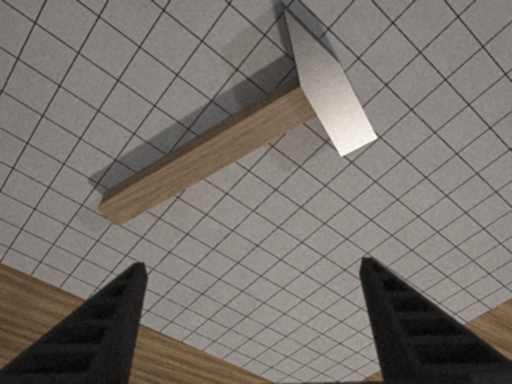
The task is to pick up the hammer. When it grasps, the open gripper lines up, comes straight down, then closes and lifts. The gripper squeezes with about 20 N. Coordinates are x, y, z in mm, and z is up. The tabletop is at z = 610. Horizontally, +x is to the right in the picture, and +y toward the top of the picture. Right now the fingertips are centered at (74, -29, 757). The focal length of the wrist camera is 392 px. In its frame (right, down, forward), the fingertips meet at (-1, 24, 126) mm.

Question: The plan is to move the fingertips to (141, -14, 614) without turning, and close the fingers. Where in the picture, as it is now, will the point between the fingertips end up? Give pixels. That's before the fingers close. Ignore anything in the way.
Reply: (362, 70)

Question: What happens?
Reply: A finger hits the hammer on the way in.

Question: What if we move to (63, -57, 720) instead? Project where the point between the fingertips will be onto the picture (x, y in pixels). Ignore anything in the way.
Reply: (228, 248)

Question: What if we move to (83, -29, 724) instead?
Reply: (274, 203)

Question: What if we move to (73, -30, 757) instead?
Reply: (250, 268)

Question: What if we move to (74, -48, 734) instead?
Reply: (253, 258)

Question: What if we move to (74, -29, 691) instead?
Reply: (251, 161)

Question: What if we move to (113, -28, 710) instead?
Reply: (346, 181)

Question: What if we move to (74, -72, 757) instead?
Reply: (253, 345)

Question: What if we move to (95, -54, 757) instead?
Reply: (312, 315)
